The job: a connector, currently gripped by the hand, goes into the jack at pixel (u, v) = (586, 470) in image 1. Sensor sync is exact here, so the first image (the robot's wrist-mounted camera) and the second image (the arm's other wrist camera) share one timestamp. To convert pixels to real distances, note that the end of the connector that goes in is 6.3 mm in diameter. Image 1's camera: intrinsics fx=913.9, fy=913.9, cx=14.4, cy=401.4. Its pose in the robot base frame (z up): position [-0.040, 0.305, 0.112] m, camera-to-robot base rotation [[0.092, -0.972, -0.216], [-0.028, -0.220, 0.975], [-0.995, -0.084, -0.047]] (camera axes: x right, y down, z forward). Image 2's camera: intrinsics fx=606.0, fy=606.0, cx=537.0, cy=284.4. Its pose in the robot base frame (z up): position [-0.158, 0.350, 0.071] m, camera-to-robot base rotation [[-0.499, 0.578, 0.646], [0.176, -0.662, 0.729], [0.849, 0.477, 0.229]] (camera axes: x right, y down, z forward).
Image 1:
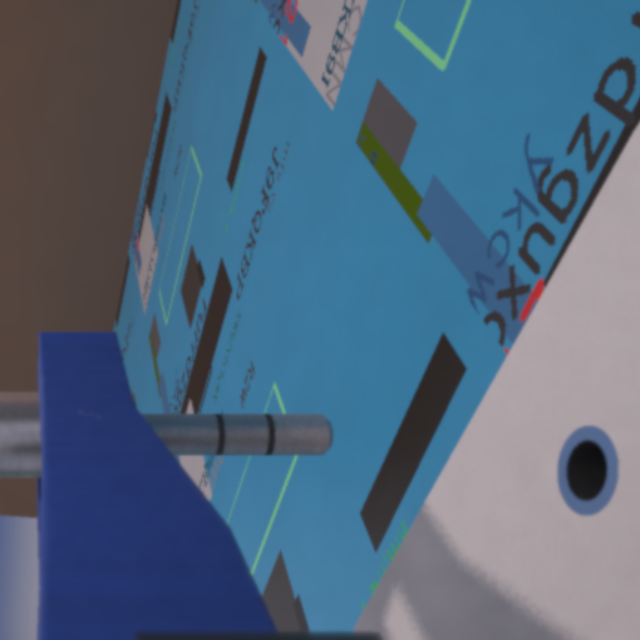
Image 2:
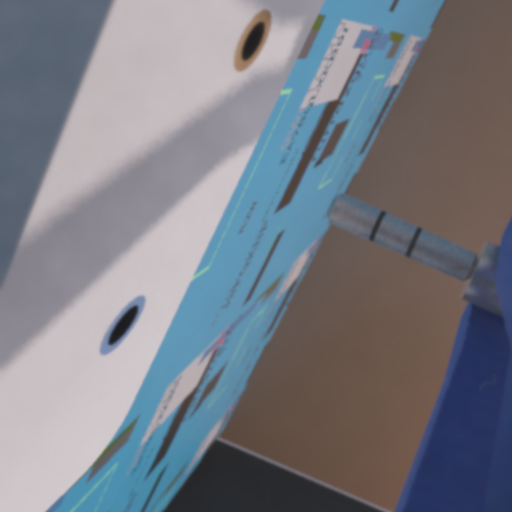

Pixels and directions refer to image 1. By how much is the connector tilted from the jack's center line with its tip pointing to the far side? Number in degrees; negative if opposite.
-3
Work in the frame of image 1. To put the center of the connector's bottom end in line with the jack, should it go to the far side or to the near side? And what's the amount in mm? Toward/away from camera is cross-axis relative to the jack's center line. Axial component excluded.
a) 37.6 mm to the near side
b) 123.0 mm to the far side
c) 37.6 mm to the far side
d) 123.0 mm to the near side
a
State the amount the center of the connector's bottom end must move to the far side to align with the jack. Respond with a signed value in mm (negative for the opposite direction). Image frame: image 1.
-37.6
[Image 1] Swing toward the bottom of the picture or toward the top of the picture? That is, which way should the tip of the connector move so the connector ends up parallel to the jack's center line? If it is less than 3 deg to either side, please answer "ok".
Down
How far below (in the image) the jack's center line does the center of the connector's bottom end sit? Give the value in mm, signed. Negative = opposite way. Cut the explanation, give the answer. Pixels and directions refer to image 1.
-1.8
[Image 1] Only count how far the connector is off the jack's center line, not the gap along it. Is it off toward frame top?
Yes
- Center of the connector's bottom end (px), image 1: x=328, y=434
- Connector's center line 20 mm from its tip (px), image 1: x=197, y=434
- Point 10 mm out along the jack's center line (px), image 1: x=500, y=463
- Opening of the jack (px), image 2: x=123, y=325
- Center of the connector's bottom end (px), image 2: x=331, y=205
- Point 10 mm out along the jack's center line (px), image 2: x=188, y=354
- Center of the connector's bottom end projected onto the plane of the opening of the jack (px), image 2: x=258, y=165
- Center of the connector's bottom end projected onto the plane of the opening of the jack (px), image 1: x=423, y=442
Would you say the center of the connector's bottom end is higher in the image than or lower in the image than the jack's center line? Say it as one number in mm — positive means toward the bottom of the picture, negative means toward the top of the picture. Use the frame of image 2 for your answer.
-33.4
